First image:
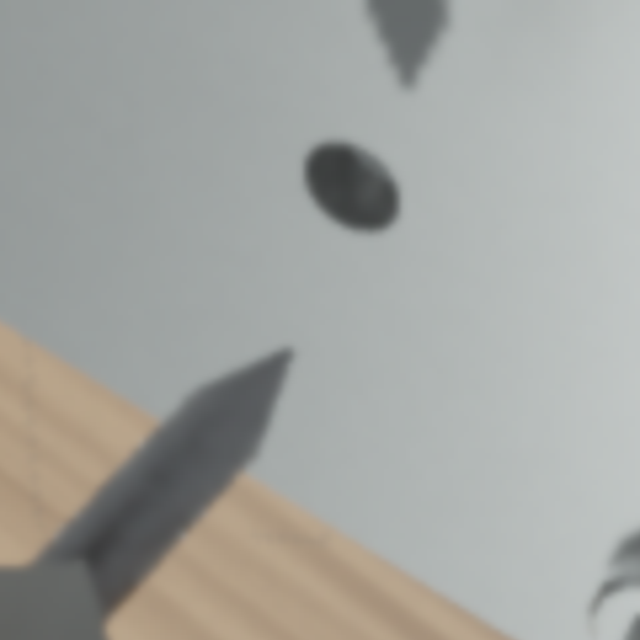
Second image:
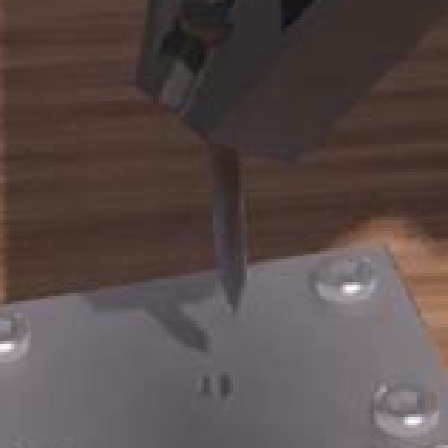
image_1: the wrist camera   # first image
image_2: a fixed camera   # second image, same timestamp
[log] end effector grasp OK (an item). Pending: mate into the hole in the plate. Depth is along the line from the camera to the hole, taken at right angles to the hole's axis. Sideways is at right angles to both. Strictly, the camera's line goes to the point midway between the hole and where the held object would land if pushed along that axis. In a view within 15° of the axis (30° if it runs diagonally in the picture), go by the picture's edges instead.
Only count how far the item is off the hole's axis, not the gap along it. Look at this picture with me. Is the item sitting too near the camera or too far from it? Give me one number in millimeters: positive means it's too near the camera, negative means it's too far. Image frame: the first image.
+0.9 mm

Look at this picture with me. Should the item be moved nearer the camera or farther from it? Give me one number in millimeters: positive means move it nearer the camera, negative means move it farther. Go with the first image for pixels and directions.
-0.9 mm

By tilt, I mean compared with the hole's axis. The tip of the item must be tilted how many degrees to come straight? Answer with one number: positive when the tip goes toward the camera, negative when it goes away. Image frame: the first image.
+4°

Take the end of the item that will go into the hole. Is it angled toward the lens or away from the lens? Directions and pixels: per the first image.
Away from the lens

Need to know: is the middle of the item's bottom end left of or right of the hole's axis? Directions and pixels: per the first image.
right

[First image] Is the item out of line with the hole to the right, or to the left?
right

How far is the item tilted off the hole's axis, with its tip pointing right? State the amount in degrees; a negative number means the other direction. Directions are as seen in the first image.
+2

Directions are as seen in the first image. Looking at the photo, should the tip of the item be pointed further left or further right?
It should be pointed further left.
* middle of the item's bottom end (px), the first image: x=288, y=352
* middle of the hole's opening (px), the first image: x=351, y=187
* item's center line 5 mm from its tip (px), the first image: x=201, y=447
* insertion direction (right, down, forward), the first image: [0.50, -0.63, 0.59]
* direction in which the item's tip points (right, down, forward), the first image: [0.50, -0.58, 0.65]
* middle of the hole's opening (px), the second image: x=216, y=385
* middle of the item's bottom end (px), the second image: x=234, y=313
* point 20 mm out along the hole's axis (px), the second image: x=214, y=201
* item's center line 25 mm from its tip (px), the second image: x=219, y=63
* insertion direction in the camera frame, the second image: [-0.04, 0.81, 0.58]
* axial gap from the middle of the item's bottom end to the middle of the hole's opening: 7.2 mm
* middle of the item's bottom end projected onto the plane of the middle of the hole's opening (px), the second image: x=235, y=378
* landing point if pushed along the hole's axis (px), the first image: x=408, y=206

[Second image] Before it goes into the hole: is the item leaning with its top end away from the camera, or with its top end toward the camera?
away

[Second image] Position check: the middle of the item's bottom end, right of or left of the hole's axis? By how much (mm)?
right, 1.6 mm

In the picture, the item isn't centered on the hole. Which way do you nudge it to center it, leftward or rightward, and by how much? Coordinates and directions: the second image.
Leftward, 1.6 mm
